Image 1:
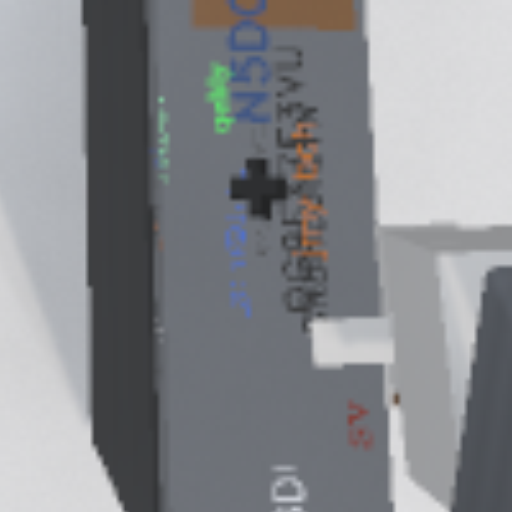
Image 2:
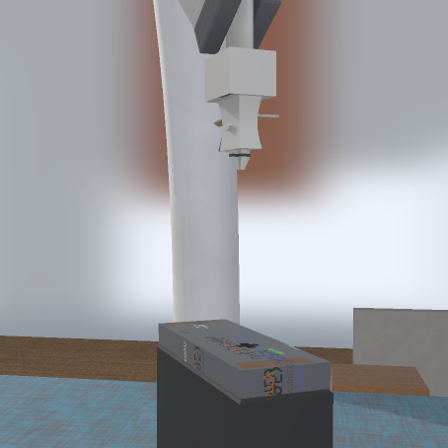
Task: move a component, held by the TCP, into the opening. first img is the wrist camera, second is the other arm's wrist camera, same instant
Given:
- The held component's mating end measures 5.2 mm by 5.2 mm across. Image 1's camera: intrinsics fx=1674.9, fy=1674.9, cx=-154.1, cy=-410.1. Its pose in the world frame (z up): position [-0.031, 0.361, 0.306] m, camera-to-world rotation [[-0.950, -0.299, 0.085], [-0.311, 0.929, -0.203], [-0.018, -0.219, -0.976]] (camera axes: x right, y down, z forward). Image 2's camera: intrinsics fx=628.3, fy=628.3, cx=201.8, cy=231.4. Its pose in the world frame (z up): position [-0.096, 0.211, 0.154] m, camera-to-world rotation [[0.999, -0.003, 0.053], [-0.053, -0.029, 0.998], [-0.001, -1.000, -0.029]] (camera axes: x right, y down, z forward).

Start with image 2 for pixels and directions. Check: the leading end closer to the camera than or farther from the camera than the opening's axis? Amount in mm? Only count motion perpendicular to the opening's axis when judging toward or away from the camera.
Farther, 2.1 mm
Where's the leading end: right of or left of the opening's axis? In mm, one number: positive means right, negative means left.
-2.2
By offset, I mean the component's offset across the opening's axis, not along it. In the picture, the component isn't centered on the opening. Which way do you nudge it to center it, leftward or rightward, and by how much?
Rightward, 2.2 mm
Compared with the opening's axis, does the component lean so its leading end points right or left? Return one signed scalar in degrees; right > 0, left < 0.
0
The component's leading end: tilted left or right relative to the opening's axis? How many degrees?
0°
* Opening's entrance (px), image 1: (258,189)
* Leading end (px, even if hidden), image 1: (403,302)
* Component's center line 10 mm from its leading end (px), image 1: (448,326)
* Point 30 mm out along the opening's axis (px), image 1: (335,233)
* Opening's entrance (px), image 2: (247,345)
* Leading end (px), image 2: (239,169)
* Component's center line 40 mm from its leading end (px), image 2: (239,12)
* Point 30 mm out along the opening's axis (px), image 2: (247,228)
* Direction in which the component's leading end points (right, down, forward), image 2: [0.01, 1.00, 0.06]
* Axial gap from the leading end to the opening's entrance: 45.3 mm
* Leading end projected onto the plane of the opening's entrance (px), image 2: (239,343)
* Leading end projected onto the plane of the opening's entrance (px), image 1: (270,217)
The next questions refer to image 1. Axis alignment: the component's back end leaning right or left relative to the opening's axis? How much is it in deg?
Right, 1°
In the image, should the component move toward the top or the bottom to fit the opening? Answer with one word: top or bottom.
top
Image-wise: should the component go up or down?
Up
